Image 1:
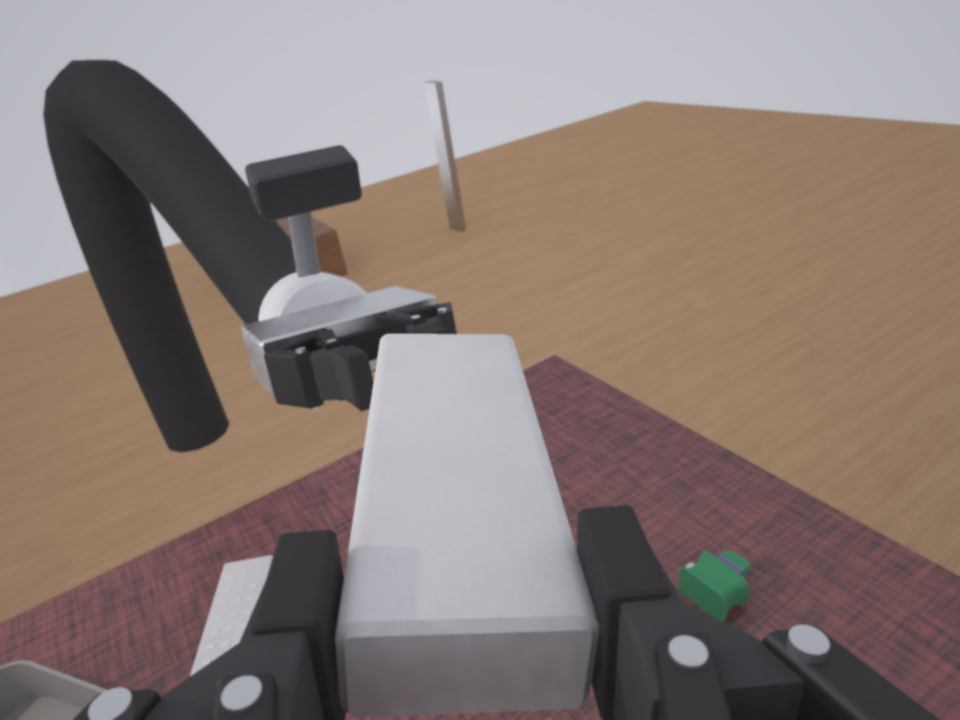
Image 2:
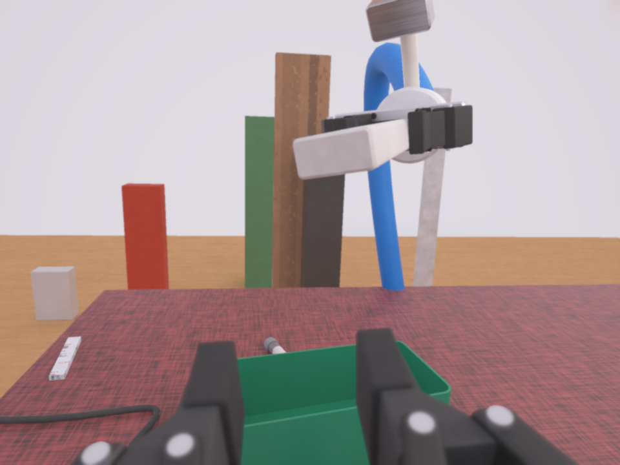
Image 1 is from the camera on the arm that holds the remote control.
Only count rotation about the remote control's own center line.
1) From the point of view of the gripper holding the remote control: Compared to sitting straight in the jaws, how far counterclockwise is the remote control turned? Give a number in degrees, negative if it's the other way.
-5

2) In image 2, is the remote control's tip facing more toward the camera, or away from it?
Toward

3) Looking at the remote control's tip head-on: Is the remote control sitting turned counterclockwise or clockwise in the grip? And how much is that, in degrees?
5° counterclockwise

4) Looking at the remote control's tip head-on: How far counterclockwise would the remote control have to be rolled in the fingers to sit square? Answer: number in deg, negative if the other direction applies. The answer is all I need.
-5
